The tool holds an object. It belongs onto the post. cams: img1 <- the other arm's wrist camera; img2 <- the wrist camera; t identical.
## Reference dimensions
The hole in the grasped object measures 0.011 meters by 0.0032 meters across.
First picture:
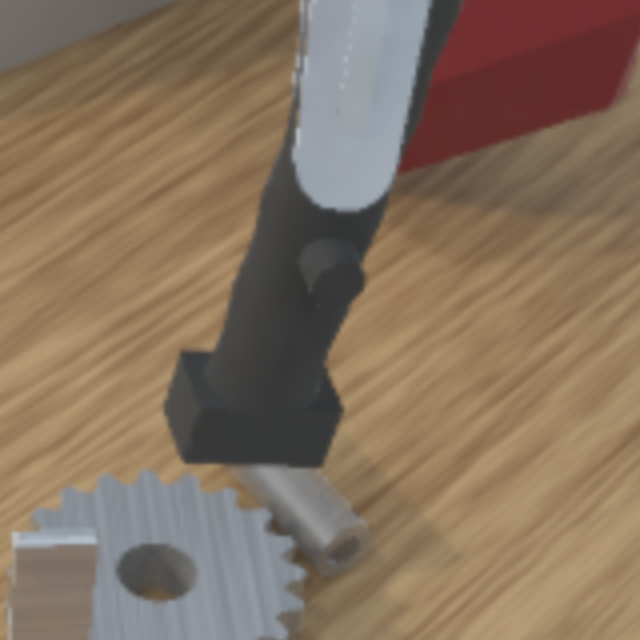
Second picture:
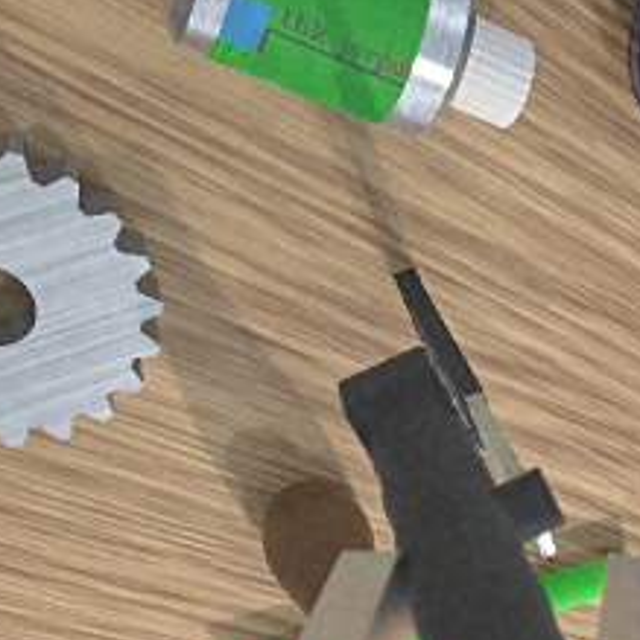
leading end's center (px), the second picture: (417, 431)
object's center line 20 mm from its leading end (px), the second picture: (441, 498)
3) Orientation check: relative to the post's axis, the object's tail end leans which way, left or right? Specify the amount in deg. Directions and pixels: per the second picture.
1 deg left
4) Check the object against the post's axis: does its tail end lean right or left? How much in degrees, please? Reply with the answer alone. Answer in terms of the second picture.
1 deg left
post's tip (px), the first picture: (56, 533)
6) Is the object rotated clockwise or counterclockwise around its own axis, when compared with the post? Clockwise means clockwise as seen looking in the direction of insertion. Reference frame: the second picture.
counterclockwise
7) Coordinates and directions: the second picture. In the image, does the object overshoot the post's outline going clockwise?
No.
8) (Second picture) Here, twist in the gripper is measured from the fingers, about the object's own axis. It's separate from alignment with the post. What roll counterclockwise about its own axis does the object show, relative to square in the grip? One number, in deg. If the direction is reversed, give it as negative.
20
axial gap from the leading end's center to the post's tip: 5 mm
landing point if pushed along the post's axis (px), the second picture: (408, 412)
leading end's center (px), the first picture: (242, 438)
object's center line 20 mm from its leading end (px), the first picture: (288, 305)
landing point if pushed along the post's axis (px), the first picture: (237, 467)
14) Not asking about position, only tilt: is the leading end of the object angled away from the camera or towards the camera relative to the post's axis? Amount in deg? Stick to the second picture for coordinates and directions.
9 deg away
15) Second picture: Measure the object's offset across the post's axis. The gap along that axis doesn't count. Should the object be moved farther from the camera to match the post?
Yes
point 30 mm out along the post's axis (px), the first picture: (70, 338)
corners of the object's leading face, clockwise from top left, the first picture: (160, 406), (301, 412), (324, 469), (180, 465)
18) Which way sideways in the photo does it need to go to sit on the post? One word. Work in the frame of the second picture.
right
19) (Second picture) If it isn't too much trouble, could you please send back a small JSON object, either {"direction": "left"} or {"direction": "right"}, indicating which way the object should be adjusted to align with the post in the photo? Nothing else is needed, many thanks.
{"direction": "right"}
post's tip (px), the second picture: (542, 529)
